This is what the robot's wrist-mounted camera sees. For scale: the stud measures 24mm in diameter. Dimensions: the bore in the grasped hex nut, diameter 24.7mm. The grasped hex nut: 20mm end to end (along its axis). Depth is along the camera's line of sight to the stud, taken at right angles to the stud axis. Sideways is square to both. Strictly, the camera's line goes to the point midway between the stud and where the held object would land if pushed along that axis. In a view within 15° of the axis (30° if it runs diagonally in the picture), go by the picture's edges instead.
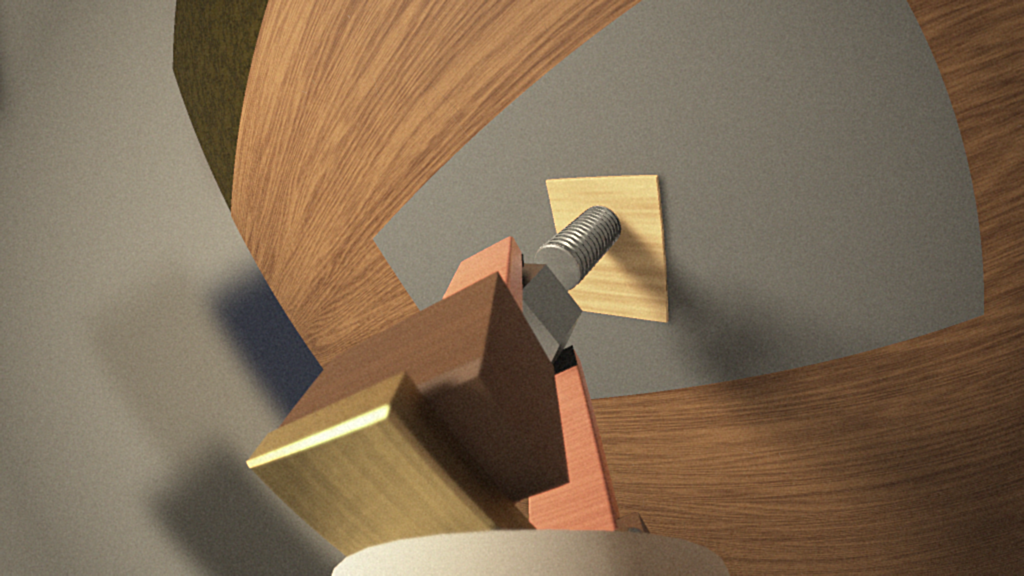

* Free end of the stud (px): x=555, y=269
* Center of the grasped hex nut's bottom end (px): x=532, y=304
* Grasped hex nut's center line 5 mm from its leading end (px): x=526, y=311
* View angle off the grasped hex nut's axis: 47°
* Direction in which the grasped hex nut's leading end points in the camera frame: [0.51, -0.53, 0.68]
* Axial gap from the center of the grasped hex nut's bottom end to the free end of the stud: 2.30 cm
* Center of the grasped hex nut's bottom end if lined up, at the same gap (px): x=527, y=296
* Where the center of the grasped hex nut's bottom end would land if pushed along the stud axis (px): x=559, y=277
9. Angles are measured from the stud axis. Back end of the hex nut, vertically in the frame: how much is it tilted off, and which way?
3°, down
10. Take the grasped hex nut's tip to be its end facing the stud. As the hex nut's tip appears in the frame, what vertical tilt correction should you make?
Tip tilted down
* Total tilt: 4°
